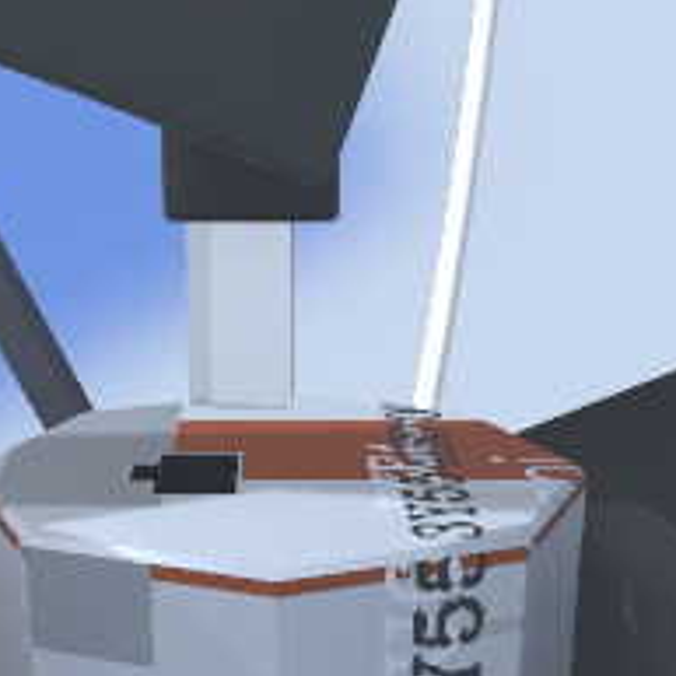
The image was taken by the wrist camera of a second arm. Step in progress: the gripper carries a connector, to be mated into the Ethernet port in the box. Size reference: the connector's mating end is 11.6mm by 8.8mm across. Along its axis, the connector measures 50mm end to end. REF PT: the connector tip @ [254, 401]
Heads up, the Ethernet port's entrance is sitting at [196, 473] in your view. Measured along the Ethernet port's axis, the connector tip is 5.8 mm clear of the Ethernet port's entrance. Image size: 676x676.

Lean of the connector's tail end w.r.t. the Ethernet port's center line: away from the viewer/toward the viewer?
away
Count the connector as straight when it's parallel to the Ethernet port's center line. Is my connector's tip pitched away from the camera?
No.
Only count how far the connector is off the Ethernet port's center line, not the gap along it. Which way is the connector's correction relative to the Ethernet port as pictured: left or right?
Left
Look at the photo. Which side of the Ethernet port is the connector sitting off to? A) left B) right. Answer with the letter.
B
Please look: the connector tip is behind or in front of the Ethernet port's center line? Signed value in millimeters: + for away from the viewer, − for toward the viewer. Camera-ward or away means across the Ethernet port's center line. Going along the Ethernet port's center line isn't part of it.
2
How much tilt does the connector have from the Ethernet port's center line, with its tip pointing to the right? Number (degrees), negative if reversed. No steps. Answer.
0
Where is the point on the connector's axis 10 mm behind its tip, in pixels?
[254, 283]
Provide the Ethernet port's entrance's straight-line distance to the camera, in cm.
14.3 cm
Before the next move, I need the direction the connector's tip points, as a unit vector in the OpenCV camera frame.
[0.00, 0.97, 0.23]
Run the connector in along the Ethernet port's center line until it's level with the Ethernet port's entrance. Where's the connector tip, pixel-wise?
[255, 465]
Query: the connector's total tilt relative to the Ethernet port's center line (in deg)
8
